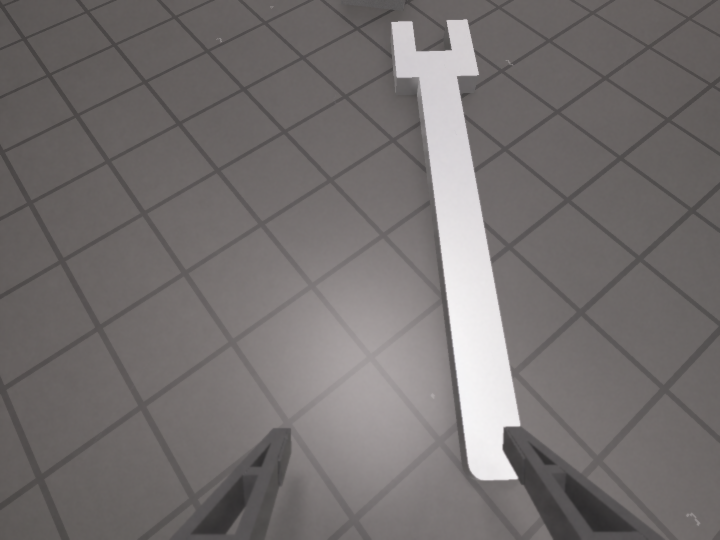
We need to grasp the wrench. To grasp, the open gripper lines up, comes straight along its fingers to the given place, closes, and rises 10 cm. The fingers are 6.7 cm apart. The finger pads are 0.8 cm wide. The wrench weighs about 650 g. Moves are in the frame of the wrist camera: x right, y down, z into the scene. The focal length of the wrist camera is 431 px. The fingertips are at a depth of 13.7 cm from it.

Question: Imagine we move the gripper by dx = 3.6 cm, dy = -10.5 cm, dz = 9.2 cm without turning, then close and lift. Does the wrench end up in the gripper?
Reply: Yes.
